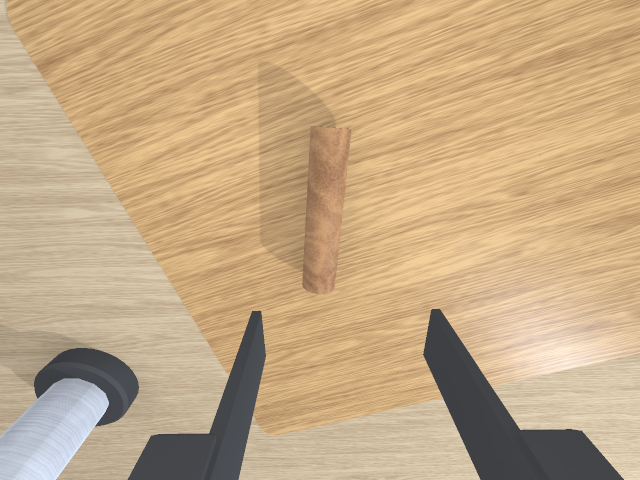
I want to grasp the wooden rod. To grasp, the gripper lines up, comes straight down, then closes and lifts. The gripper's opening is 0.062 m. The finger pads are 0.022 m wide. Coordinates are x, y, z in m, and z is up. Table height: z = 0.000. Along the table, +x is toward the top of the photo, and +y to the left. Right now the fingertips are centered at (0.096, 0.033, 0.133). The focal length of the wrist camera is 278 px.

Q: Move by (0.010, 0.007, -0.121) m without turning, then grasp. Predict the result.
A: It's held firmly, and lifts cleanly.

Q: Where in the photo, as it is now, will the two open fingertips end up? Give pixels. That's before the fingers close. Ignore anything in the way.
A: (281, 213) and (362, 213)

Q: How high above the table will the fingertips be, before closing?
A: 0.013 m

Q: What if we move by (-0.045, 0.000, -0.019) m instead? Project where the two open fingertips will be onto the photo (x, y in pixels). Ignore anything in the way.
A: (277, 378) and (399, 377)

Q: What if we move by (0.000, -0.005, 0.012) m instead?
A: (271, 358) and (452, 356)
